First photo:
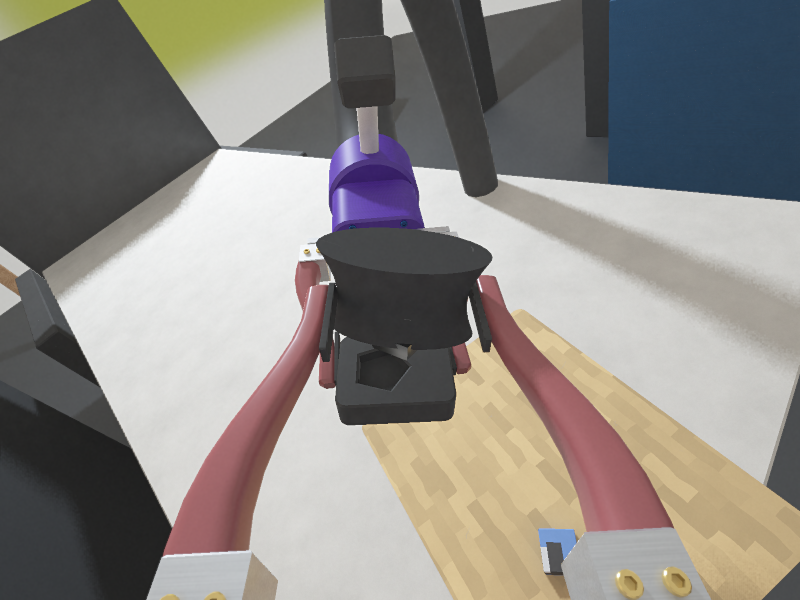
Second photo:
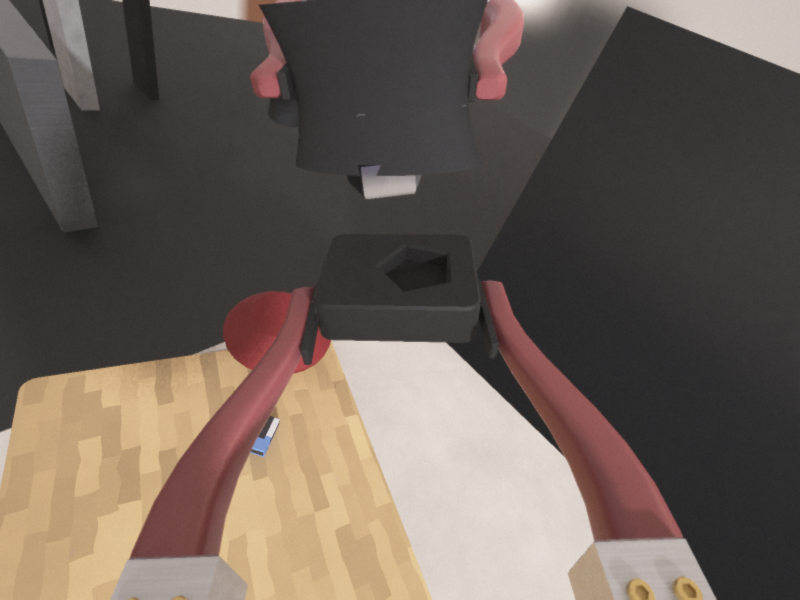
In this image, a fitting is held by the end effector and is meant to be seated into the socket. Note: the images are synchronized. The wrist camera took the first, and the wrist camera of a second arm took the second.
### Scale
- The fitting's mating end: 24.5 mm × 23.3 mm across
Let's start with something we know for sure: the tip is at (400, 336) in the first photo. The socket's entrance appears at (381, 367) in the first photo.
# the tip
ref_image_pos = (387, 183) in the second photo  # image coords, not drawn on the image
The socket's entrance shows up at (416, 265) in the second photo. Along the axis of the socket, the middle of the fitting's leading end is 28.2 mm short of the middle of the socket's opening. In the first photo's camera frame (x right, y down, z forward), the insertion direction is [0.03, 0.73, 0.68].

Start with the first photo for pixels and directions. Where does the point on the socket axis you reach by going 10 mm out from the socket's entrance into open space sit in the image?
(380, 353)
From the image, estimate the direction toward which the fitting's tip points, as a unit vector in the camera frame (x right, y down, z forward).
[-0.02, 0.68, 0.73]
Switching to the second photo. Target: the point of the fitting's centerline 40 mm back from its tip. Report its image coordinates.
(373, 31)
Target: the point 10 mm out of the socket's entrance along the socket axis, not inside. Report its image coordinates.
(416, 242)
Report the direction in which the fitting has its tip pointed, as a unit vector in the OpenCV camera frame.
[0.07, 0.79, 0.61]
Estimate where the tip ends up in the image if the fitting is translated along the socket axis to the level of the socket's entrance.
(390, 255)
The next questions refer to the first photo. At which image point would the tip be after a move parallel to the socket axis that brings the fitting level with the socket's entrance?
(401, 376)
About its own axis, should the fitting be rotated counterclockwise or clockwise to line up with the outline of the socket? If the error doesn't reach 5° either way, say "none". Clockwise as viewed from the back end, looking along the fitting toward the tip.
counterclockwise
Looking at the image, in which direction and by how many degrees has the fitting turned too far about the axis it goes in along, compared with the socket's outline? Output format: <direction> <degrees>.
clockwise 8
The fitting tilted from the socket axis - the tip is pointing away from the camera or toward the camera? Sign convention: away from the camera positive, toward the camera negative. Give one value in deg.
4
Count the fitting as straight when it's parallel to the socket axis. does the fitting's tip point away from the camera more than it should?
yes
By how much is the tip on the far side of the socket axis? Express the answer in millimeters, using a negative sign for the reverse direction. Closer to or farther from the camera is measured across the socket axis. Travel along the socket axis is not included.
-6.0
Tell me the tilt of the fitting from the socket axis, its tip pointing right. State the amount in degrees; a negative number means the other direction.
-3
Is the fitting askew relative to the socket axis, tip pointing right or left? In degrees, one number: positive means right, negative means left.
-3
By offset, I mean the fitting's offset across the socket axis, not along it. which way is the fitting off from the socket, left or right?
right
